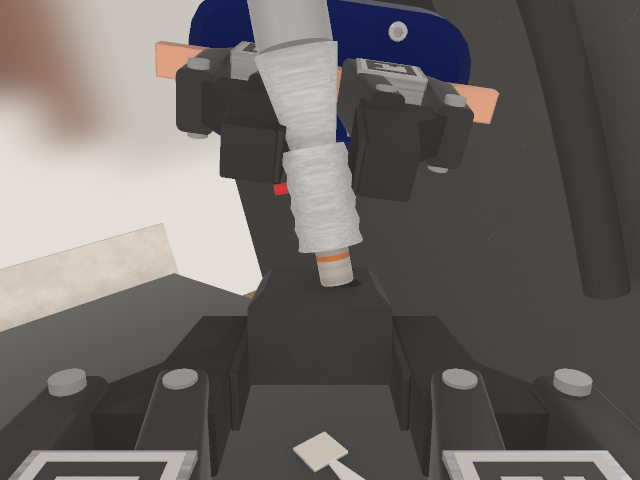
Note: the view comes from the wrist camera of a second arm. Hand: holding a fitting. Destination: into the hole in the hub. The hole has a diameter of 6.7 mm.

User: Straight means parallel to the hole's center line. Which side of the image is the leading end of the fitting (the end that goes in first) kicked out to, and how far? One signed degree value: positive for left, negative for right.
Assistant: -10°
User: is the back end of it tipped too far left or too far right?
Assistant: left
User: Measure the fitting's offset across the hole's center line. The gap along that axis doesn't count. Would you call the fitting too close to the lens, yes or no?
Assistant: Yes
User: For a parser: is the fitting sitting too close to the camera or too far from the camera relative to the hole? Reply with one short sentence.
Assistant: It is too close to the camera.
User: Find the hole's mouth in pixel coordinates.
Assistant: (342, 282)
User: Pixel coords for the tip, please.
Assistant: (337, 282)
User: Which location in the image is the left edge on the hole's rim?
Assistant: (324, 282)
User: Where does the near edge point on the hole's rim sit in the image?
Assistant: (343, 287)
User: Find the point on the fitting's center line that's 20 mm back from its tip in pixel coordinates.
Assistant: (317, 171)
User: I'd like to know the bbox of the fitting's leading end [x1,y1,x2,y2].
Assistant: [321, 277, 353, 286]
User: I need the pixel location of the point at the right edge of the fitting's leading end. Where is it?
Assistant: (353, 279)
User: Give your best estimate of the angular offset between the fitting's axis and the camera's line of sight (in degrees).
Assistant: 77
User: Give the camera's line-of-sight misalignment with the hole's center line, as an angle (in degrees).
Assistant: 77
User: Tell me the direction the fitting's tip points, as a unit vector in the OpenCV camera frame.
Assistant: [0.18, 0.97, 0.14]
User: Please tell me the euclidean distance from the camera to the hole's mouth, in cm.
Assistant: 9.3 cm
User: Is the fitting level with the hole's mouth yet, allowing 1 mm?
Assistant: yes
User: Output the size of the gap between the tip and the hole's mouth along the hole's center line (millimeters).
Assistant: 0.6
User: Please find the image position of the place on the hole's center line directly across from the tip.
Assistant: (342, 279)
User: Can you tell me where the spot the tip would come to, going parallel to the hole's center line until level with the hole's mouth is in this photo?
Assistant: (337, 285)
